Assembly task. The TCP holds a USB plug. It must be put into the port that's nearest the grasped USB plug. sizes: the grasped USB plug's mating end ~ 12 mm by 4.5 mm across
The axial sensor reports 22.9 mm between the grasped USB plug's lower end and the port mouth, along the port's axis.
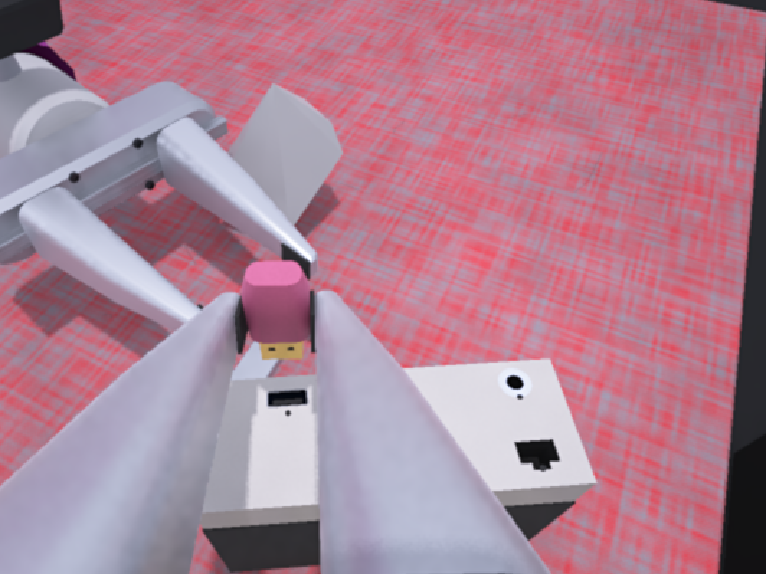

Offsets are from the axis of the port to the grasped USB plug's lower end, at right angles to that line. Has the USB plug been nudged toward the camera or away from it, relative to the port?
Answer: Away from it
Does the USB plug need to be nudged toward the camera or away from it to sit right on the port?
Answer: Toward it
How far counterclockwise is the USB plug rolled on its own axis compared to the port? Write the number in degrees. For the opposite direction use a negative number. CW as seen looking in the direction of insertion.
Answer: -3
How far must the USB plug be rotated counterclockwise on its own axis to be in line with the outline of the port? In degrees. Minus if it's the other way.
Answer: 3
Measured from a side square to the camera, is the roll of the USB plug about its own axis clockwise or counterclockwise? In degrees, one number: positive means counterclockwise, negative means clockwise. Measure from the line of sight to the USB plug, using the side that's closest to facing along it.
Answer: -6
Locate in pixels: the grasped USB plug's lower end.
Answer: (282, 352)
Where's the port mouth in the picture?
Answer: (287, 398)
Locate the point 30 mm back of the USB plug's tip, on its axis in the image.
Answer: (275, 288)
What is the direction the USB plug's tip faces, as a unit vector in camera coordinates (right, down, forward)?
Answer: [0.01, 0.58, 0.82]
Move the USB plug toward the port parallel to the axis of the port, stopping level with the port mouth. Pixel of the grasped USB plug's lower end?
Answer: (286, 389)
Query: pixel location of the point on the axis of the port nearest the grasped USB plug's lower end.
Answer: (283, 361)
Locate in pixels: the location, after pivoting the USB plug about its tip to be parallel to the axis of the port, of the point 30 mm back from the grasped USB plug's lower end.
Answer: (275, 288)
